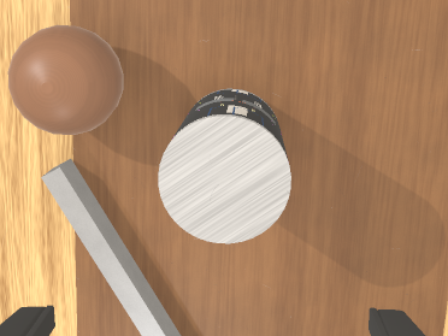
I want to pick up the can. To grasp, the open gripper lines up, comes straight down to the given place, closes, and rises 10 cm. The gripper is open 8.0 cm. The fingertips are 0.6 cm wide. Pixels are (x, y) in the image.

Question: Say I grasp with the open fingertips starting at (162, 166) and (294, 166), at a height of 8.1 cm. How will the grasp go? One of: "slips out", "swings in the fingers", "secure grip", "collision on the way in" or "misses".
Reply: secure grip
